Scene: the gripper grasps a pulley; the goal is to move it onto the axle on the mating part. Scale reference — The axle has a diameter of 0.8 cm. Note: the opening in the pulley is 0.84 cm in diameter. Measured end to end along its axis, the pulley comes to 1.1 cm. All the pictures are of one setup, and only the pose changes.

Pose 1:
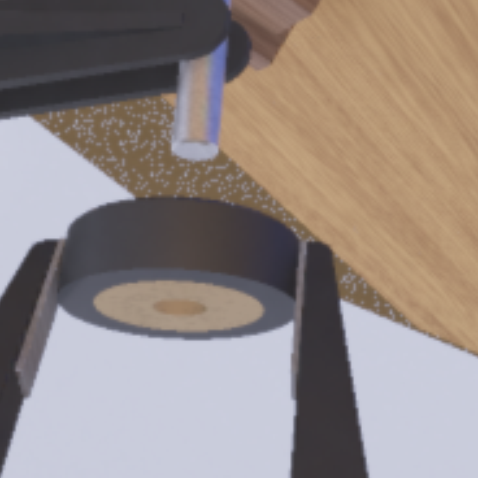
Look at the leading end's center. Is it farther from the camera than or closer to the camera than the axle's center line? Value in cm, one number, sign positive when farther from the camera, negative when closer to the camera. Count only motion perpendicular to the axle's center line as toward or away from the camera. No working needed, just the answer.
0.00
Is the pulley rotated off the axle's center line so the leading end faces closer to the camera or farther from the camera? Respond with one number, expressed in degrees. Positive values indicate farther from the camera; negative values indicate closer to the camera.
0
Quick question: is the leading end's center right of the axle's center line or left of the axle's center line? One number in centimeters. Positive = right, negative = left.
0.00

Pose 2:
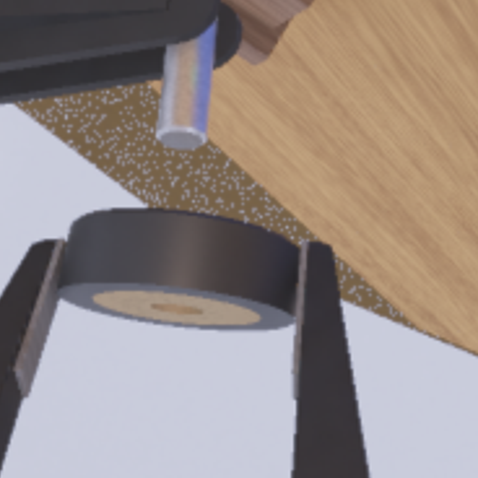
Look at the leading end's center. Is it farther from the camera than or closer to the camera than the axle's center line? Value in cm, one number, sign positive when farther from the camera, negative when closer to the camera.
0.89
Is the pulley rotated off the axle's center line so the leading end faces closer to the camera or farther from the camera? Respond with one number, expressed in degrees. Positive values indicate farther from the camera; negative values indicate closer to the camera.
-7
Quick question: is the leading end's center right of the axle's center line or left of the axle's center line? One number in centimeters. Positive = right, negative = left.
0.27

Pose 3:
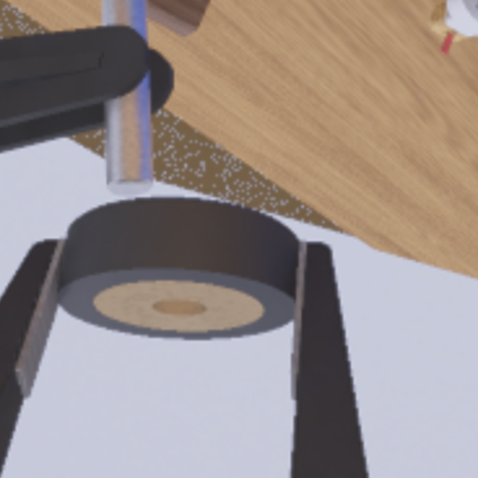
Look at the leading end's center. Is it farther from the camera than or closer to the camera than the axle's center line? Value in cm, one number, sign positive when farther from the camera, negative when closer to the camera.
-0.96
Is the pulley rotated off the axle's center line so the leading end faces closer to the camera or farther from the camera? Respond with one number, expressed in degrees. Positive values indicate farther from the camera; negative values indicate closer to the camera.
3
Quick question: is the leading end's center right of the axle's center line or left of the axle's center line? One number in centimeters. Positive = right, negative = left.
0.88

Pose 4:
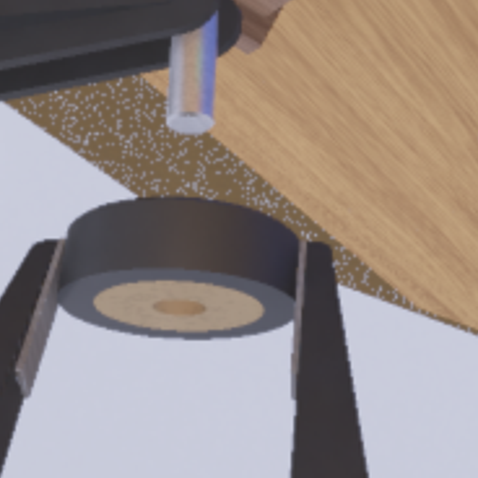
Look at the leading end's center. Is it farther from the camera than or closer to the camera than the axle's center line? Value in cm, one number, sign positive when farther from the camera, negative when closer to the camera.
0.15
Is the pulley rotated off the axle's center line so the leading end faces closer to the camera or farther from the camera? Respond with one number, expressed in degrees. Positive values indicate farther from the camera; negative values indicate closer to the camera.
0
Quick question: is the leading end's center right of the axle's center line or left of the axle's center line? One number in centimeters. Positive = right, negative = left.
0.04
